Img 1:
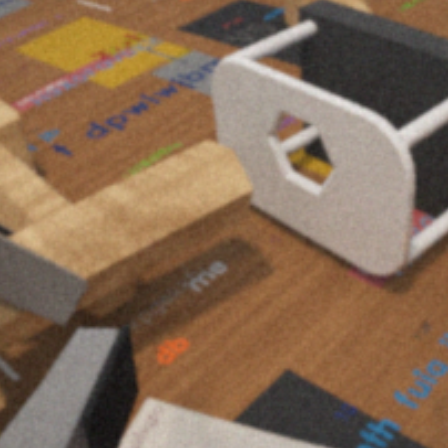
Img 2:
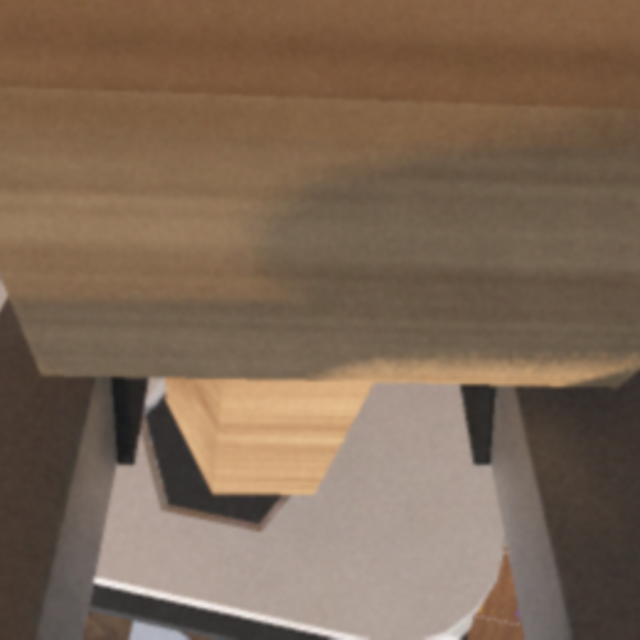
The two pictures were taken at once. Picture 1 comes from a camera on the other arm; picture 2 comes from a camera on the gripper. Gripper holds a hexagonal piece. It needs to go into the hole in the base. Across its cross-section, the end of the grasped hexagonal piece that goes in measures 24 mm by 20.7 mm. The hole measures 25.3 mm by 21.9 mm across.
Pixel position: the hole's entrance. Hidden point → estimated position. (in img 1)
(299, 153)
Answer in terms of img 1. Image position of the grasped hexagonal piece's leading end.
(229, 177)
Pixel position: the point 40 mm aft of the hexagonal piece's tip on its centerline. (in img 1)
(104, 241)
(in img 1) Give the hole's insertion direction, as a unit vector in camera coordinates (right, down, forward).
[0.69, -0.47, 0.56]
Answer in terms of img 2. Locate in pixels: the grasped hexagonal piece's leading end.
(264, 404)
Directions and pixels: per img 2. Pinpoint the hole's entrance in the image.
(231, 429)
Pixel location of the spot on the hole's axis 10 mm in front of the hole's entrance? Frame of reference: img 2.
(227, 412)
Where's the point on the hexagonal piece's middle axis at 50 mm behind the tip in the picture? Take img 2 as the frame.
(294, 274)
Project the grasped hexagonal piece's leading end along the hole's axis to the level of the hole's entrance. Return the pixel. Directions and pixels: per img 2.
(269, 443)
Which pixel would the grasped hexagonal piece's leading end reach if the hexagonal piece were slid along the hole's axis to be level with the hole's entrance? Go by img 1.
(286, 144)
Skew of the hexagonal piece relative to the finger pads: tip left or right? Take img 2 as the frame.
Left
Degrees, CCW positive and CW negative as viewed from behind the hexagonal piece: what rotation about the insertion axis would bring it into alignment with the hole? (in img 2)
-11°
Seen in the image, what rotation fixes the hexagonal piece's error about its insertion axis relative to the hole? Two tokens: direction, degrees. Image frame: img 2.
clockwise 11
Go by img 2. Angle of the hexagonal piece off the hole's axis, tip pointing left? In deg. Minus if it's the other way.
5
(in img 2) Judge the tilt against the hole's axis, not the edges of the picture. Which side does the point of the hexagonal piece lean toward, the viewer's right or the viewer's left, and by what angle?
The viewer's left, 5°
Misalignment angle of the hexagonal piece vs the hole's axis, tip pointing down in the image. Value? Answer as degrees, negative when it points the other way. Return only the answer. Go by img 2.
-1
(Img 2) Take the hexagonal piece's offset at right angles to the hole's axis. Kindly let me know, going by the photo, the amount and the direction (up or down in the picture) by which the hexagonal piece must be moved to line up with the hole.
Up, 1.8 mm
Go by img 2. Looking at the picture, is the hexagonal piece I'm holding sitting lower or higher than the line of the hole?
lower
